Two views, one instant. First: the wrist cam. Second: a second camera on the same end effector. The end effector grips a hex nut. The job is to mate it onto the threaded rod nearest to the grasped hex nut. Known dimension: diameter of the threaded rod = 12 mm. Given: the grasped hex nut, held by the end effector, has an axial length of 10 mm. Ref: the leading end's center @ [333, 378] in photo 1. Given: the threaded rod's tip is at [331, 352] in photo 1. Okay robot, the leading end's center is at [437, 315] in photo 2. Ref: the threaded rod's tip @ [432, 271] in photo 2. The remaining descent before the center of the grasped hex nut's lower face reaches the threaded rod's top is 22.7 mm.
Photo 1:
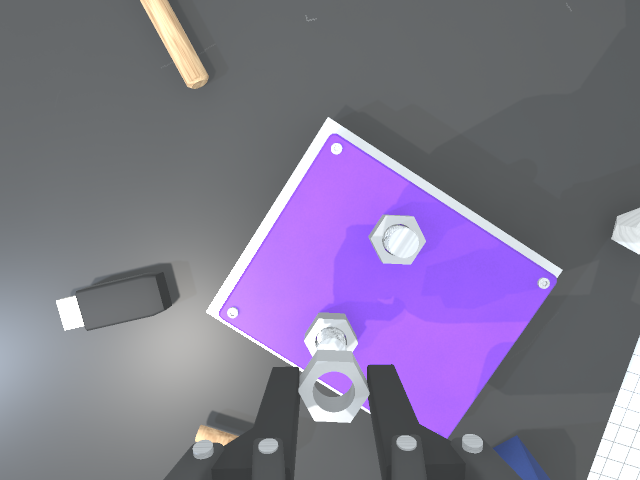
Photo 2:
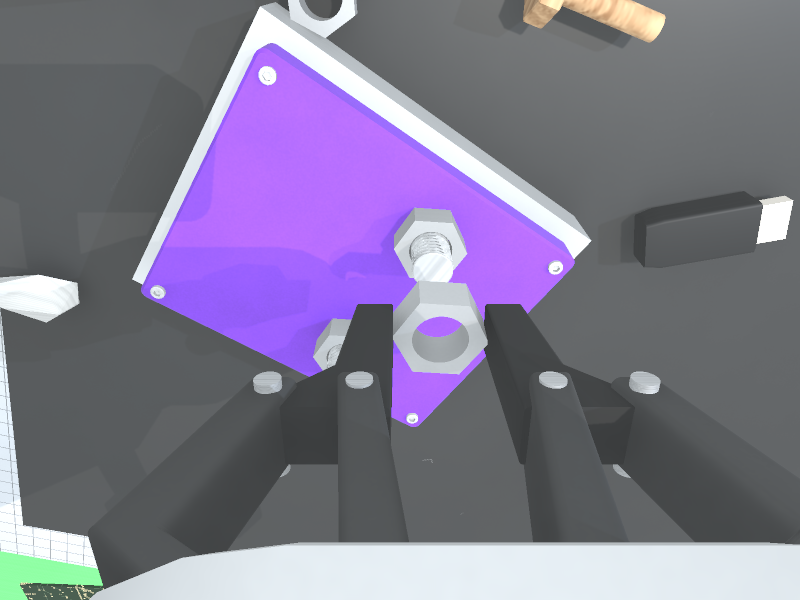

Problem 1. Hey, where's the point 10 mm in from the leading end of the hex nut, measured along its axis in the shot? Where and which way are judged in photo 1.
[333, 391]
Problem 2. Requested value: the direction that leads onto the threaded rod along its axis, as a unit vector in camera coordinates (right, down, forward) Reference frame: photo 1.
[0.01, -0.09, 1.00]
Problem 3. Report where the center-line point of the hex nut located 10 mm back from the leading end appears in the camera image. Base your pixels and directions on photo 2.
[440, 339]
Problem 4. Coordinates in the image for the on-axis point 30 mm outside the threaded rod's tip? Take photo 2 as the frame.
[439, 334]
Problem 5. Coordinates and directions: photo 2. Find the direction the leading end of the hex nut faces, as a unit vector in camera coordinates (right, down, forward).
[0.00, -0.53, 0.85]
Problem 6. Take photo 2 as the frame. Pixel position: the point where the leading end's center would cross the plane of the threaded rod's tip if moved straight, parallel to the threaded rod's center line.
[432, 270]
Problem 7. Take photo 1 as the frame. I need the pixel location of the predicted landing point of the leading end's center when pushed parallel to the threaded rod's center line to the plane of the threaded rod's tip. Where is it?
[331, 353]
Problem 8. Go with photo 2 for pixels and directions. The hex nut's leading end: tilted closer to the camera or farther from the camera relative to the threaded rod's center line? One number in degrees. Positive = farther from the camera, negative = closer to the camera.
0
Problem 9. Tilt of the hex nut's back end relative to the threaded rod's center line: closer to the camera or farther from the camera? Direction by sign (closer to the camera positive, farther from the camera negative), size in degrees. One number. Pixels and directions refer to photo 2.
0
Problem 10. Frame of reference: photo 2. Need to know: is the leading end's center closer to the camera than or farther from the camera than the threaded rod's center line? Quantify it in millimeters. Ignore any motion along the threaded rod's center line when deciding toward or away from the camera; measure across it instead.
0 mm
